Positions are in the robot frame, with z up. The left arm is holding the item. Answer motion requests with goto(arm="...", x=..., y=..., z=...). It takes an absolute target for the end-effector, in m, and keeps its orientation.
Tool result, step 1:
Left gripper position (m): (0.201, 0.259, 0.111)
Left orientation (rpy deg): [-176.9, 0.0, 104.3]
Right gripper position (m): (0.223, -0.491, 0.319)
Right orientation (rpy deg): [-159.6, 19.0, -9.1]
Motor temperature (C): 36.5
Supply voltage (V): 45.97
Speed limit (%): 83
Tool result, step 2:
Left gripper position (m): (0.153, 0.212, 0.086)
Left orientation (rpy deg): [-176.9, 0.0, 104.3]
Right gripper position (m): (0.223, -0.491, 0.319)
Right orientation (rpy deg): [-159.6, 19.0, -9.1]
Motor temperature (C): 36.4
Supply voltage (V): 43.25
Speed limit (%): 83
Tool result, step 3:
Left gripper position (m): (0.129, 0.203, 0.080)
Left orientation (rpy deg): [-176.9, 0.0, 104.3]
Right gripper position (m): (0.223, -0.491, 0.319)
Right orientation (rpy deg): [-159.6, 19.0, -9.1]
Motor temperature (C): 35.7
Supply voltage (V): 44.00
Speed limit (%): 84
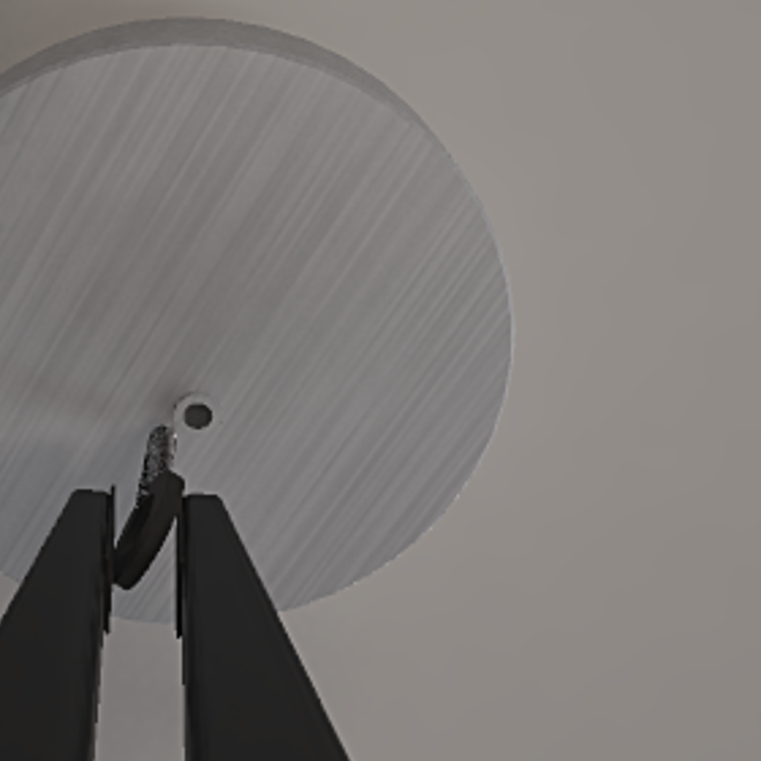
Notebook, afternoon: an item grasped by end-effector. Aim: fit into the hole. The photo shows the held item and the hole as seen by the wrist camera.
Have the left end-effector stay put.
goto(arm="left", x=0.129, y=0.203, z=0.080)
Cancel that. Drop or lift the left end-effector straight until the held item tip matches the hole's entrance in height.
goto(arm="left", x=0.129, y=0.203, z=0.078)
